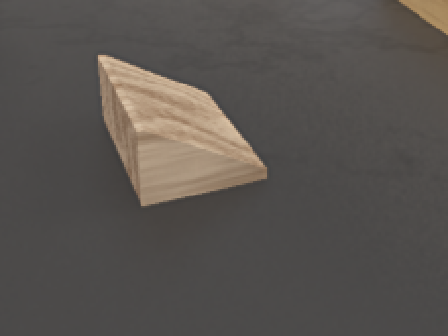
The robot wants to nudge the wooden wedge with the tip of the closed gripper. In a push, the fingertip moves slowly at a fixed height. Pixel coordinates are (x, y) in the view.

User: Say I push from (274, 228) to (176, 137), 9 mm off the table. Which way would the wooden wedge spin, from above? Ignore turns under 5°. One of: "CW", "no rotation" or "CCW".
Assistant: no rotation
